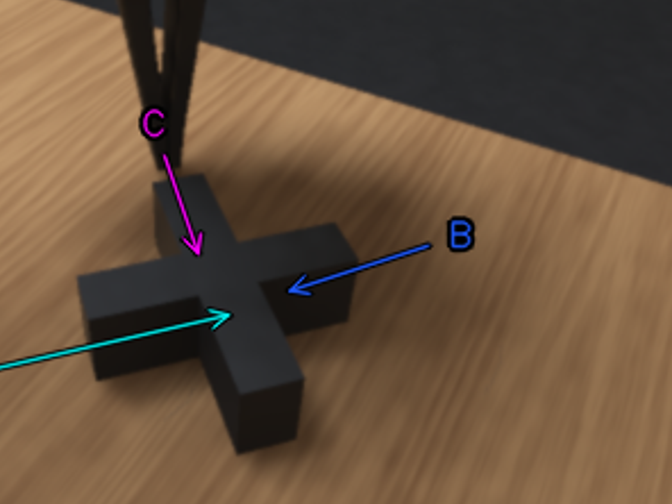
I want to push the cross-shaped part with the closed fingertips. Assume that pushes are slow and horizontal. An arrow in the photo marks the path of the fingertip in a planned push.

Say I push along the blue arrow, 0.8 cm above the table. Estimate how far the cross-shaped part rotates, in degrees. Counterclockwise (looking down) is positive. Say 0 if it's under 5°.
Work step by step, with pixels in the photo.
The push goes from (428, 245) to (290, 290).
In the photo, it goes mostly left.
The center of mass is at (218, 300). Projected to the push's height, it's at (217, 312).
The push's line passes through the center of mass.
Pushing left, through the center of mass, slides it with almost no turn.
Answer: 0
